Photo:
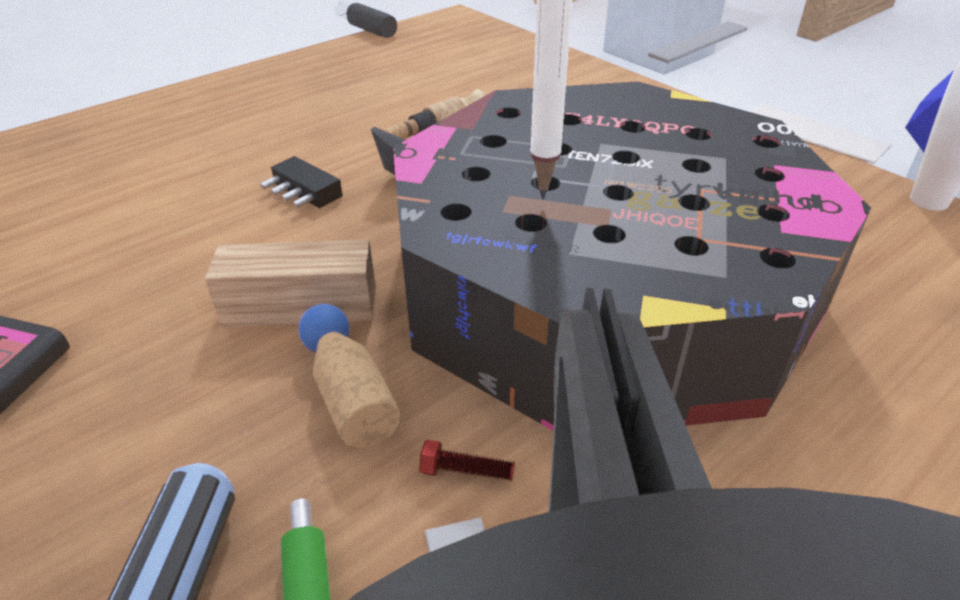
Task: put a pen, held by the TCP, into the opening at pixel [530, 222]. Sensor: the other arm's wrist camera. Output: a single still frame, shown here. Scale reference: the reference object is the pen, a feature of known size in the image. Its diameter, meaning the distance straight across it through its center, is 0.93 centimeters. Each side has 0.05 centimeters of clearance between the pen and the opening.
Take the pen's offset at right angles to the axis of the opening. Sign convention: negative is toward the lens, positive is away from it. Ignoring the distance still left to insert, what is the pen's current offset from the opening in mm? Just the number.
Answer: 10.1
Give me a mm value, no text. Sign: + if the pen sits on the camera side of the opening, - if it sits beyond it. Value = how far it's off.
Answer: -10.1
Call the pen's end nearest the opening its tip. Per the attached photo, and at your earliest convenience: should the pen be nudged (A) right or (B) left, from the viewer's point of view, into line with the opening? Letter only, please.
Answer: B
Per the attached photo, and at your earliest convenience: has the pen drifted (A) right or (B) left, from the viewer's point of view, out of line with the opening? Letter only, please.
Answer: A
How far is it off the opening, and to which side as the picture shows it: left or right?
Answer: 3.4 mm to the right
